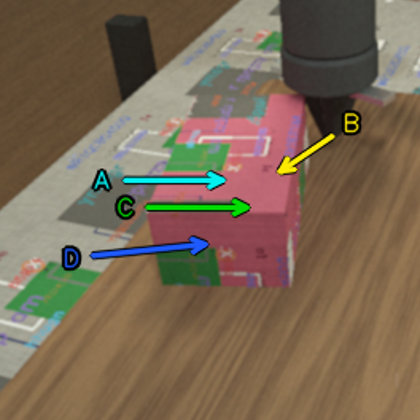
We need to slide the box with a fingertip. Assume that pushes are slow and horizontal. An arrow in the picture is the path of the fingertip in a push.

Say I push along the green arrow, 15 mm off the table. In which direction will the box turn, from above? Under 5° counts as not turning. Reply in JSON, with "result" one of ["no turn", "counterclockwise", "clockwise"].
{"result": "counterclockwise"}
